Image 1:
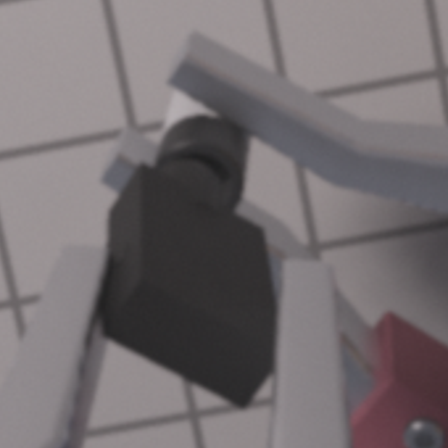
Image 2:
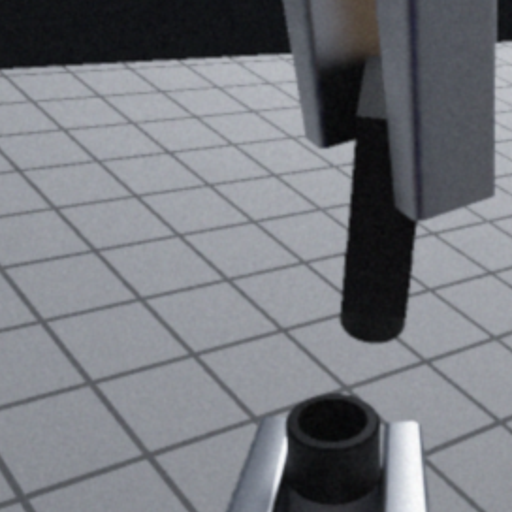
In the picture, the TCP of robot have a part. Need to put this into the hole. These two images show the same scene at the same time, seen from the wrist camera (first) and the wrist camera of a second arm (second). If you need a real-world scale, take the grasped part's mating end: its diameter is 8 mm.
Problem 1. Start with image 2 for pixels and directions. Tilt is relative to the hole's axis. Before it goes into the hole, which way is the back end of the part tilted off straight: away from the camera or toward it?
The back end is tilted 6° toward the camera.
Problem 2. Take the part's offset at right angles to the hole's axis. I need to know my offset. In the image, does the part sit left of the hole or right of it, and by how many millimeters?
Right of it, 5.0 mm
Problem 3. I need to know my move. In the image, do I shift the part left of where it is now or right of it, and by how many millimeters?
Left of it, 5.0 mm
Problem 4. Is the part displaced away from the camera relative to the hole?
Yes
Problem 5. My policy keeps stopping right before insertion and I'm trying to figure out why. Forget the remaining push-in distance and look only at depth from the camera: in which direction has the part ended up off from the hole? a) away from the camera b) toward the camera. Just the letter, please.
a
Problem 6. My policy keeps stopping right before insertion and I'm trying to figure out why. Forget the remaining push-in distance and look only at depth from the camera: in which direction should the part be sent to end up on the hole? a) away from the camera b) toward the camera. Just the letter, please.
b
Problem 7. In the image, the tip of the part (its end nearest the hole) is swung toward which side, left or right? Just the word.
left
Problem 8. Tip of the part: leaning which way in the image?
Left
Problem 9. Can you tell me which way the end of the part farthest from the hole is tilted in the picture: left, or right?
Right
